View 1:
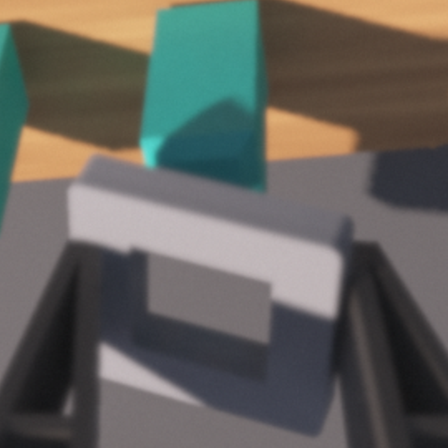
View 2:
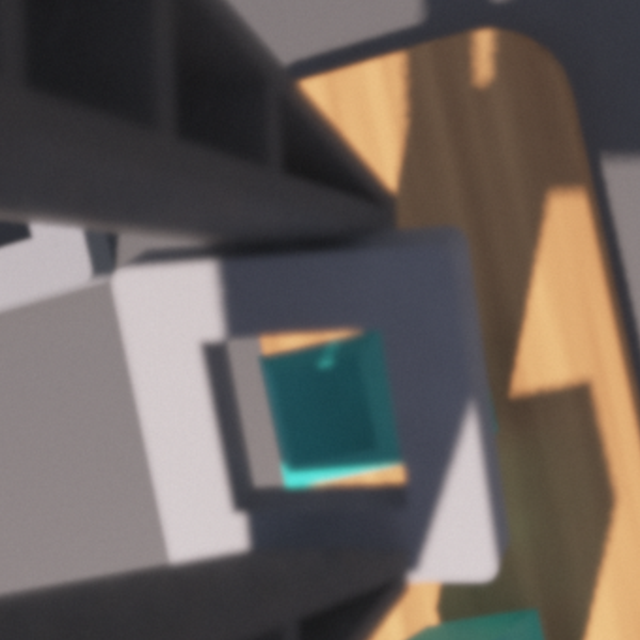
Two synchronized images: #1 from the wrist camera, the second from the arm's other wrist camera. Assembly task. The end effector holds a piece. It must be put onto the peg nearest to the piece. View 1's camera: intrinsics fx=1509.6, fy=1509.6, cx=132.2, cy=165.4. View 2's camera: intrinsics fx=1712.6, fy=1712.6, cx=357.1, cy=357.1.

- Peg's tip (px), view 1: (203, 190)
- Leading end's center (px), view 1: (215, 280)
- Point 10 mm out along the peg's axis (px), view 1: (200, 248)
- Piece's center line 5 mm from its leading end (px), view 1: (200, 311)
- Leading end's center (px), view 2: (323, 399)
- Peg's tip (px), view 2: (324, 411)
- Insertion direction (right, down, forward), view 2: [0.36, -0.07, 0.93]
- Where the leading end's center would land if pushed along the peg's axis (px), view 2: (366, 389)
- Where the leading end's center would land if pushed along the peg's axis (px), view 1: (218, 220)

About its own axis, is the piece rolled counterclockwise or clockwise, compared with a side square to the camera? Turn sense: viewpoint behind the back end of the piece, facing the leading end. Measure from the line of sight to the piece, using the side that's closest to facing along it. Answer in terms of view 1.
Counterclockwise

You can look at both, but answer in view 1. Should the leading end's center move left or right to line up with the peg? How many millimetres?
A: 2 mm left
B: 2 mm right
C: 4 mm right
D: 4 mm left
A

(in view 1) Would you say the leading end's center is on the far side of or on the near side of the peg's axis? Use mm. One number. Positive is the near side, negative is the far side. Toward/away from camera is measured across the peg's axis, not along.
-4

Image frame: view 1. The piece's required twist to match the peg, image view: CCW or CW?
CCW

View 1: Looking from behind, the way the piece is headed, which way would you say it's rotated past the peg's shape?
Clockwise.

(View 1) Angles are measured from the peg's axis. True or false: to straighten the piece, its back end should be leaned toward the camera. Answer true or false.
true

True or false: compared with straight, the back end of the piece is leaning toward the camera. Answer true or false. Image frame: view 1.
false

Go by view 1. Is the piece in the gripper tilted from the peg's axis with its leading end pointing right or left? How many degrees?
17° right

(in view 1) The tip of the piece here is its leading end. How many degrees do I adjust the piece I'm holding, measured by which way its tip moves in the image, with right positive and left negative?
-17°
